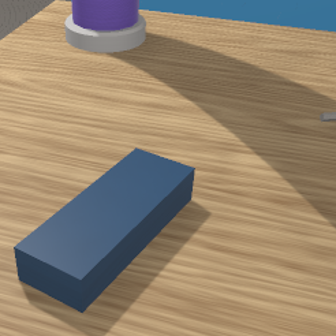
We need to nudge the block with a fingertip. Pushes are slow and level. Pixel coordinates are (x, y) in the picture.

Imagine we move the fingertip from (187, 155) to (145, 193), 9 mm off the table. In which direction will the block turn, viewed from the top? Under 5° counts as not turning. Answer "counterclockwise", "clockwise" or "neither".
neither
